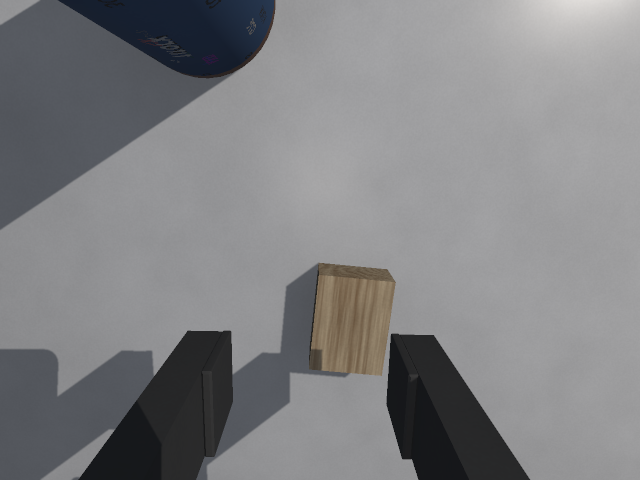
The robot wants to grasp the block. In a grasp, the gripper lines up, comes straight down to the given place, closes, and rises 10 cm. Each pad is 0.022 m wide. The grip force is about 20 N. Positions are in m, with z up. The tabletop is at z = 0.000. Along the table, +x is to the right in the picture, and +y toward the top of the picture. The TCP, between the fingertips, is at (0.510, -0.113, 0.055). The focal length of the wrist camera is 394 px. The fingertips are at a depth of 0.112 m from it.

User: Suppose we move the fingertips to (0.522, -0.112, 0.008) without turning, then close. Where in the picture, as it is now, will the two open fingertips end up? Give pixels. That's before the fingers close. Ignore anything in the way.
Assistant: (286, 303) and (396, 306)

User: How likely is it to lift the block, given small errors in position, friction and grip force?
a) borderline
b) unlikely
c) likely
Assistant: c

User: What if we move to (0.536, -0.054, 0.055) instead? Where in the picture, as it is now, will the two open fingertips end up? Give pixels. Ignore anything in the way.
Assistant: (324, 154) and (497, 159)

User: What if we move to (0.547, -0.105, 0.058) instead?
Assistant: (363, 347) and (523, 350)

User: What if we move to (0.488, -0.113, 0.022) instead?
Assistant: (188, 320) and (310, 322)

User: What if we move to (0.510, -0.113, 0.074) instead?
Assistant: (216, 408) and (402, 411)

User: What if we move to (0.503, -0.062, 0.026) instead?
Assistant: (220, 177) and (354, 181)

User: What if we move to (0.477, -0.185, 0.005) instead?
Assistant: (187, 458) and (286, 460)
